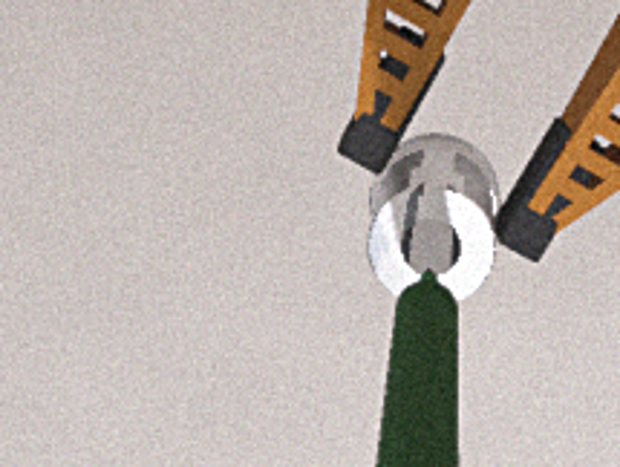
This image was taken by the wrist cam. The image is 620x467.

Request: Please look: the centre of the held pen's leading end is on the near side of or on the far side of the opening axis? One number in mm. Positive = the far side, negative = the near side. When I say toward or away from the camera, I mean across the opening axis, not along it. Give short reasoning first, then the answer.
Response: Leading end at (429, 270), opening at (431, 248)
Gap along the axis ≈ 1.4 mm
Pushed straight in, it lands at (429, 267)
Its miss has a component of 19.8 px to the far side
Scale that way ≈ 5.32 px/mm
Offset = 19.8 / 5.32 = 3.7 mm
Answer: +3.7

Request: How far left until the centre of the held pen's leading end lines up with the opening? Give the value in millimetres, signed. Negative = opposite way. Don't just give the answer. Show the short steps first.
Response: Leading end at (429, 270), opening at (431, 248)
Gap along the axis ≈ 1.4 mm
Pushed straight in, it lands at (429, 267)
Its miss has a component of 0.6 px left
Scale that way ≈ 5.65 px/mm
Offset = 0.6 / 5.65 = 0.1 mm
Answer: -0.1

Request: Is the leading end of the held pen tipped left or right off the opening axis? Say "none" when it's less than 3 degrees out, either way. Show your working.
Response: Leading end at (429, 270)
50 mm back along its center line: (421, 396)
If it were straight, that would be at (418, 399)
The difference has a component of 2.8 px right
At about 7.31 px/mm, that's 2.8 / 7.31 = 0.4 mm
Its rear end leans asin(0.4 / 50) = 0° that way
Answer: none

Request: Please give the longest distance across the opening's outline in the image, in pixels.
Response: 61 px

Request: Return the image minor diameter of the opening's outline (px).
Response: 58 px

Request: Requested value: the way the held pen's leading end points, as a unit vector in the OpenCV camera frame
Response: [0.00, -0.40, 0.92]

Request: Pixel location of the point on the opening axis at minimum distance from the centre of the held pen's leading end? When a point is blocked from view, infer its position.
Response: (431, 250)
